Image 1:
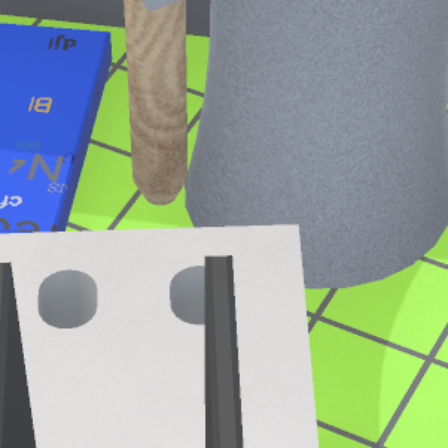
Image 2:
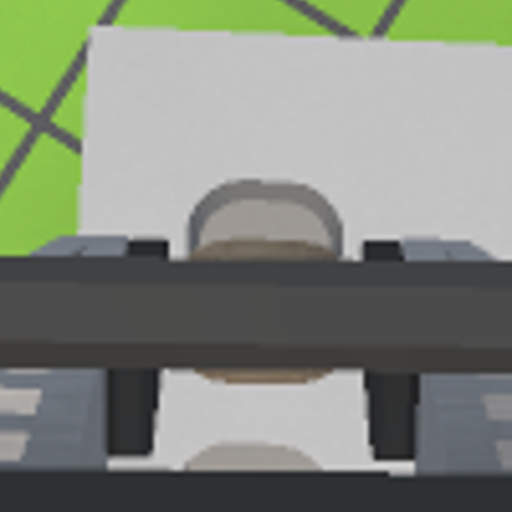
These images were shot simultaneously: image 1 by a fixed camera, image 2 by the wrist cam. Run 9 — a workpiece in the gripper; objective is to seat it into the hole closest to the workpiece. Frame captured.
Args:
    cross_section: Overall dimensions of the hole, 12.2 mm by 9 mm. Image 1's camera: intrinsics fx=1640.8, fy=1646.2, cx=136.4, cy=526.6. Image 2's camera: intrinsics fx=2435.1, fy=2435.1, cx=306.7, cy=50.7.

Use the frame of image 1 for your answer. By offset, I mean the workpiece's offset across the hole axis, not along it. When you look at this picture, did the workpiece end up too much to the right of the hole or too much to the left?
left
